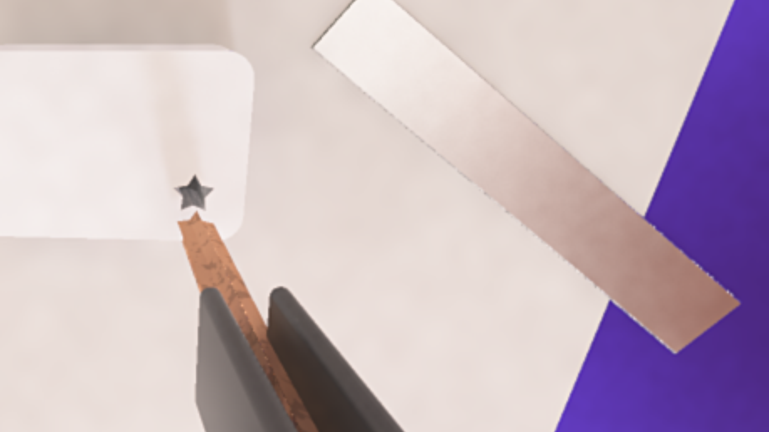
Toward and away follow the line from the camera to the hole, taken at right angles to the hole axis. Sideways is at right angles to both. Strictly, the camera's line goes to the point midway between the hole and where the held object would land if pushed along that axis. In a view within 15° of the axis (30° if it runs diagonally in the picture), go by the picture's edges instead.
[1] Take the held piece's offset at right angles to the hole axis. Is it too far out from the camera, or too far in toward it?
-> Too far out from the camera, 6.2 mm.
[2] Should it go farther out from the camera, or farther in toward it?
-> Farther in toward the camera, 6.2 mm.
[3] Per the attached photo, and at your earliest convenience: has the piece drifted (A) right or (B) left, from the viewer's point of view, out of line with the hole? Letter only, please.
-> B
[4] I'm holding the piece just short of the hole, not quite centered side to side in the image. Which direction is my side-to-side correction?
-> Rightward.
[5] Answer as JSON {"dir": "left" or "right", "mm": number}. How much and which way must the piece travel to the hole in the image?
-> {"dir": "right", "mm": 2.9}
